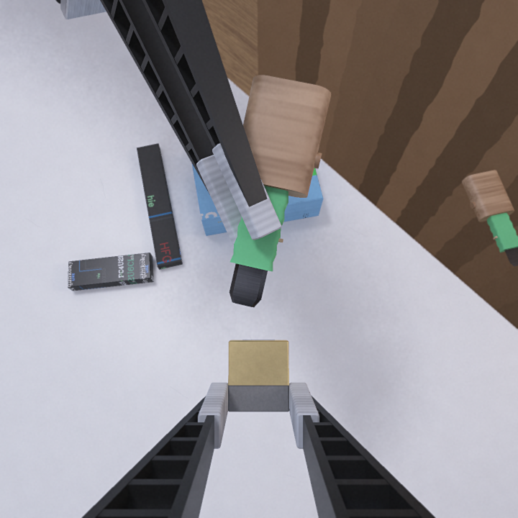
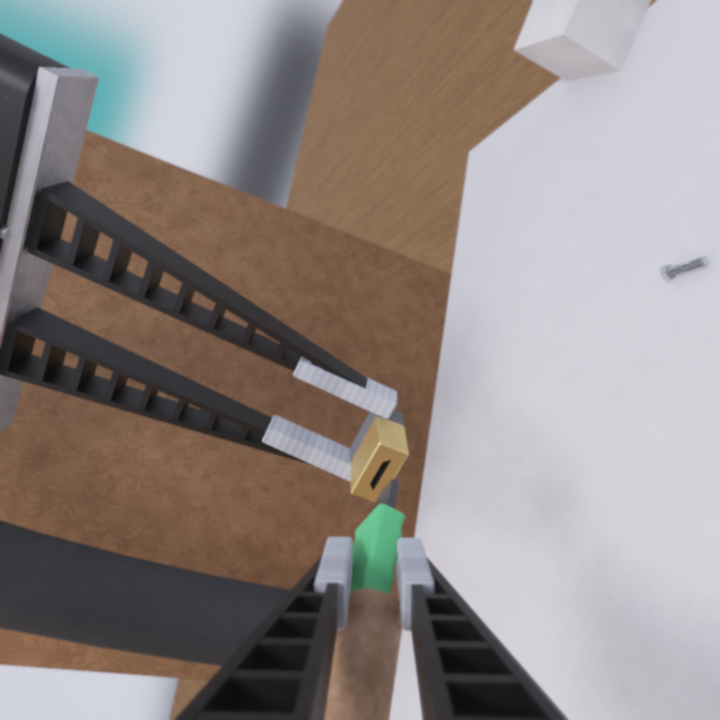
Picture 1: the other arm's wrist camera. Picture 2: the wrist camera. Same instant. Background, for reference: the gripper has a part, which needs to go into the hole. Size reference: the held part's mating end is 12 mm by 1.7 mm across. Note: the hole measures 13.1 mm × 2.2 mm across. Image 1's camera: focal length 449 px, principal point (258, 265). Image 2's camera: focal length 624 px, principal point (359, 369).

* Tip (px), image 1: (242, 305)
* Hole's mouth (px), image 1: (258, 340)
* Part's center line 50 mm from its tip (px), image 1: (273, 169)
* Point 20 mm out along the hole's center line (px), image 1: (258, 284)
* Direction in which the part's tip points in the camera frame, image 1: [-0.22, 0.98, 0.00]
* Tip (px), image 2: (387, 485)
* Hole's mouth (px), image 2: (379, 474)
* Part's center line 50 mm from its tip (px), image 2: (352, 650)
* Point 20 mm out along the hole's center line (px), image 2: (383, 518)
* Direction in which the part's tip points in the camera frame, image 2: [0.19, -0.58, 0.79]
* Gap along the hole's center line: 0.012 m
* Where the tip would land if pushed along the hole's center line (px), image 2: (385, 459)
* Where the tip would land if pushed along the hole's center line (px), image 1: (242, 340)

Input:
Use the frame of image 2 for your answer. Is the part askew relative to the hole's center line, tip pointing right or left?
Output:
Right

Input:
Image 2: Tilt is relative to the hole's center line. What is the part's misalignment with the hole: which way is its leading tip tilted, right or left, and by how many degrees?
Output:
Right, 13 degrees

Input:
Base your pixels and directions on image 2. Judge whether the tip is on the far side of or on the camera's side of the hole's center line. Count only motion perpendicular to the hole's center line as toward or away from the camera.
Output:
Camera's side

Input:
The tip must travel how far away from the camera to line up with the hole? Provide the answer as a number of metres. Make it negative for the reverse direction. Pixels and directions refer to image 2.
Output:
+0.005

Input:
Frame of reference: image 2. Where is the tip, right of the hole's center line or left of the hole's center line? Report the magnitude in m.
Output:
Right, 0.002 m

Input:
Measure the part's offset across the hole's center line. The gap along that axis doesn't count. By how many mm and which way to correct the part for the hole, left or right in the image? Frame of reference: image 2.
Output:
2 mm left

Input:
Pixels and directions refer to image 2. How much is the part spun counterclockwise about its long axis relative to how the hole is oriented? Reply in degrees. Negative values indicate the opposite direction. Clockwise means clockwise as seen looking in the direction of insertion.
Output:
-4

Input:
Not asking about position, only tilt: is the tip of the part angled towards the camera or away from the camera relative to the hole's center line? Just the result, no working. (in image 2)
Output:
Towards

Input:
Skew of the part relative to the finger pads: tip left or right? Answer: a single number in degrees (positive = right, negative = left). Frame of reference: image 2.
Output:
+10

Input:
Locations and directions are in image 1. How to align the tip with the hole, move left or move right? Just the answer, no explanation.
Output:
Right
